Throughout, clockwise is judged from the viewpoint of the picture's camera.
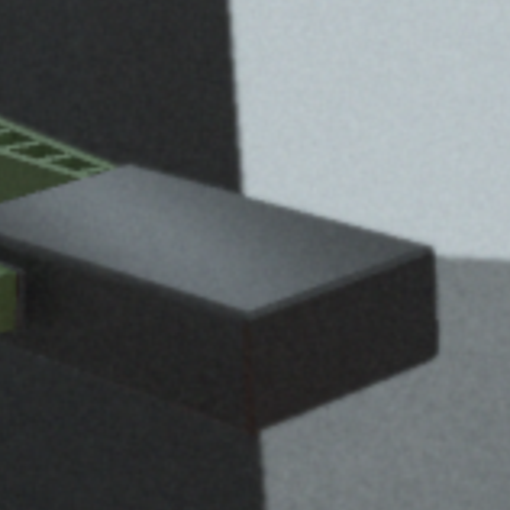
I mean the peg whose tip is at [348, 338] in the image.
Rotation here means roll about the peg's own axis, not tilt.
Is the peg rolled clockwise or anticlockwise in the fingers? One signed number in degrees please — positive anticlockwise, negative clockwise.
5.0
